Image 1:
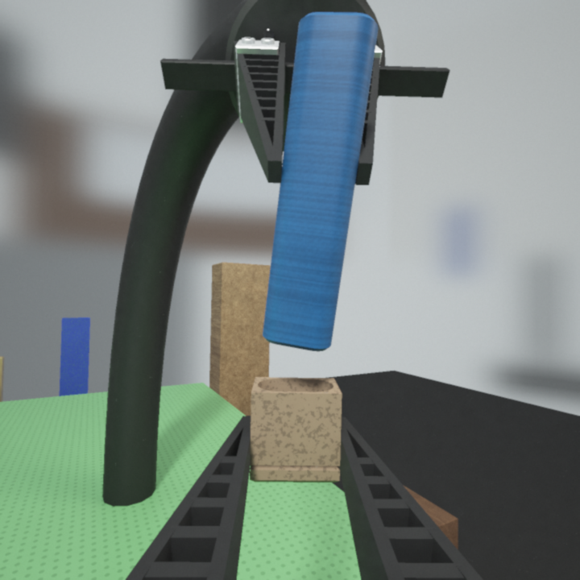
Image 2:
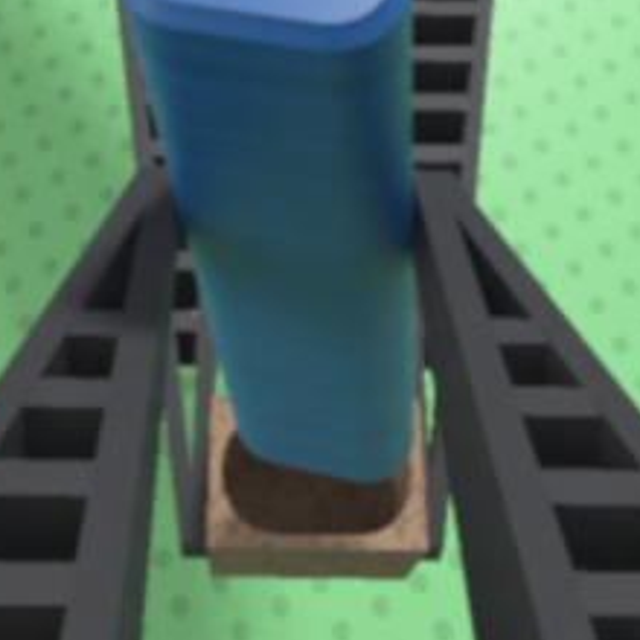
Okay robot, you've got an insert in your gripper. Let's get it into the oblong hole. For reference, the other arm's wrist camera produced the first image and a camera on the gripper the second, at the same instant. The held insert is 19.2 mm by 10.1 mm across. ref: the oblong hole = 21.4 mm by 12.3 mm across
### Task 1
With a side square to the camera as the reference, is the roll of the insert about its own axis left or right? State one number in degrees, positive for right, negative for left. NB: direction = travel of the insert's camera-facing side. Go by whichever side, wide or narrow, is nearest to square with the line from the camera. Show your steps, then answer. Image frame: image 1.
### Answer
Across its tip, its midline runs from [267, 338] to [325, 349]
Square to the camera, that would run from [266, 339] to [325, 347]
So it's rolled about 8° left
Final answer: -8
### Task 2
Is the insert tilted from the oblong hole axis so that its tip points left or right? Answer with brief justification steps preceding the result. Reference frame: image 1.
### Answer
Tip at [296, 343]
50 mm back along its center line: [320, 155]
If it were straight, that would be at [299, 160]
The difference has a component of 20.3 px right
At about 3.81 px/mm, that's 20.3 / 3.81 = 5.3 mm
Its rear end leans asin(5.3 / 50) = 6° that way, so its tip points left
Final answer: left
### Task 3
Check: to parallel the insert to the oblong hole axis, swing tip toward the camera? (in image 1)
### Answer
yes
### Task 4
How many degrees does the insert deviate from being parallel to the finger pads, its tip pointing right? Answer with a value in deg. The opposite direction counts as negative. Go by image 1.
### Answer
-6
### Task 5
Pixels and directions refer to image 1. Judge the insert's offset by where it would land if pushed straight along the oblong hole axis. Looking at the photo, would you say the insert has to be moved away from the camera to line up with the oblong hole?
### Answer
Yes
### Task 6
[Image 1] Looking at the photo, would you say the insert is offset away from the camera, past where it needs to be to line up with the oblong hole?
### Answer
No
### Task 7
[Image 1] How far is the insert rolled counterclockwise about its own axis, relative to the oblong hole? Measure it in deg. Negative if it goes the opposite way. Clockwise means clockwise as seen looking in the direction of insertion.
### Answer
-12
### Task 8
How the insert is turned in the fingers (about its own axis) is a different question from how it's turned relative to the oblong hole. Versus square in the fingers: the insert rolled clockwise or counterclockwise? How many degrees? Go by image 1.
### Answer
clockwise, 12°
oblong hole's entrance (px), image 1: [295, 384]
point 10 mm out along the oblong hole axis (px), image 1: [296, 349]
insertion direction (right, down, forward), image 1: [-0.02, 1.00, 0.04]
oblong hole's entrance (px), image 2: [316, 470]
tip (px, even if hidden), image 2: [324, 423]
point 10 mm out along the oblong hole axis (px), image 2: [321, 451]
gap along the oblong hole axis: 12.2 mm
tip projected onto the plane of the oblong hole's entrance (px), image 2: [318, 448]
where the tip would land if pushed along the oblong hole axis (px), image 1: [295, 387]
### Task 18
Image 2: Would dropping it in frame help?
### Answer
Yes
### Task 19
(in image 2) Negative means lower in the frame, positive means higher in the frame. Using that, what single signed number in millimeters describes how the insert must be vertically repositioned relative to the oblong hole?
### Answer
-2.2 mm
